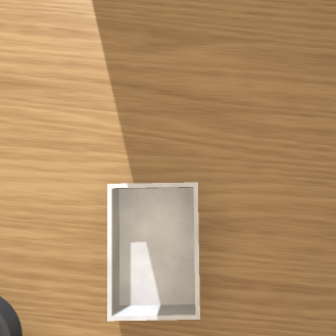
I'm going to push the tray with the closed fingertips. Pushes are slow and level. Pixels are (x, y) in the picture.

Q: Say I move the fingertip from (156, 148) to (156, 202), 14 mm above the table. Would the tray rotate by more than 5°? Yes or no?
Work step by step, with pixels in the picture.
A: In the picture, it goes mostly down.
The center of mass is at (156, 247).
The push's line passes through the center of mass.
Pushing down, through the center of mass, slides it with almost no turn.
Answer: No
